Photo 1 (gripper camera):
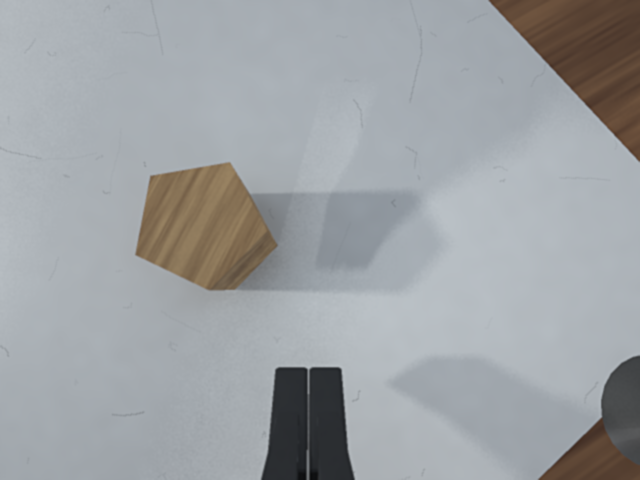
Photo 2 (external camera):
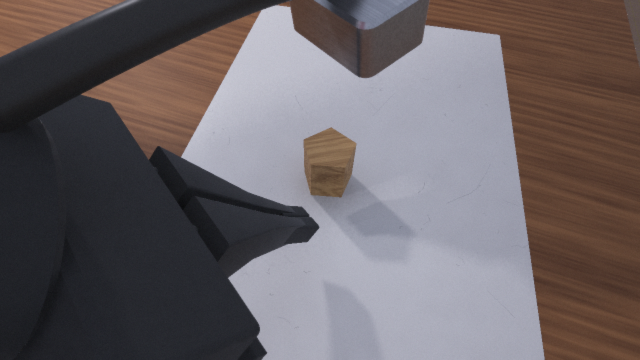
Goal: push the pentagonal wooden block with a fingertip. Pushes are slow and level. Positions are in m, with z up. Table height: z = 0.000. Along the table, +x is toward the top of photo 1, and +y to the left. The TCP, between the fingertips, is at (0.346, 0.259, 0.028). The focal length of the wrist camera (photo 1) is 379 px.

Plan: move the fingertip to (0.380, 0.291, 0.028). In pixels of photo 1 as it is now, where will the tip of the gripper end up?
(209, 270)

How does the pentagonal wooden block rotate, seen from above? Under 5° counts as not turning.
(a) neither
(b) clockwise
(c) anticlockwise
b

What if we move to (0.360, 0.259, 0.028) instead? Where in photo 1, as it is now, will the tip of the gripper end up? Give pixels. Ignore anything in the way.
(307, 334)

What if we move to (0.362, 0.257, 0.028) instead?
(313, 328)

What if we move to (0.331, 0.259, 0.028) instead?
(308, 428)

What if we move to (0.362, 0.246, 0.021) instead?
(347, 326)

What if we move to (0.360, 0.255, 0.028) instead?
(320, 334)
